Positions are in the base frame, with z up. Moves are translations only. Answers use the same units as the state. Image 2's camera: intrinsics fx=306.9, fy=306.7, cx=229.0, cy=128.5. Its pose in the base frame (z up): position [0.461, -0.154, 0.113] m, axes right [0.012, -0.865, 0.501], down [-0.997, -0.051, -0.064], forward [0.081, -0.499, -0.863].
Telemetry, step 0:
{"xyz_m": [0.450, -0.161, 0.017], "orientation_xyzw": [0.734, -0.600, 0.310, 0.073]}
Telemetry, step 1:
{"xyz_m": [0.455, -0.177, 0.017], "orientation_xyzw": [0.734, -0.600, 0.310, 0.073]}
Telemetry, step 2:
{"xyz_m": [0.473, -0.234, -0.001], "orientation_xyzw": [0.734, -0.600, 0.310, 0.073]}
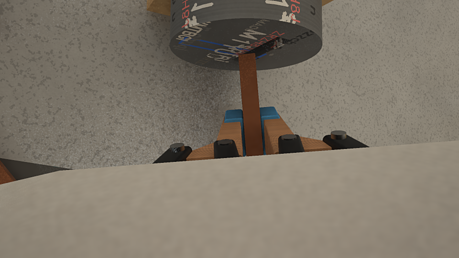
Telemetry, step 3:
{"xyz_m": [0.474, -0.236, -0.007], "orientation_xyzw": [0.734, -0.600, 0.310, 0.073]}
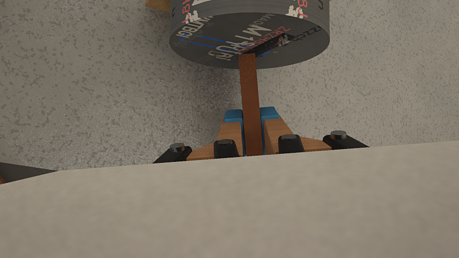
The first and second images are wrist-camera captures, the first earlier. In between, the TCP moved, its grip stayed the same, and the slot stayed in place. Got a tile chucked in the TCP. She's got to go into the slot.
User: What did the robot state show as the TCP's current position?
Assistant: [0.474, -0.236, -0.007]

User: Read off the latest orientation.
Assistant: [0.734, -0.600, 0.310, 0.073]

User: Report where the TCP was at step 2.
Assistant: [0.473, -0.234, -0.001]
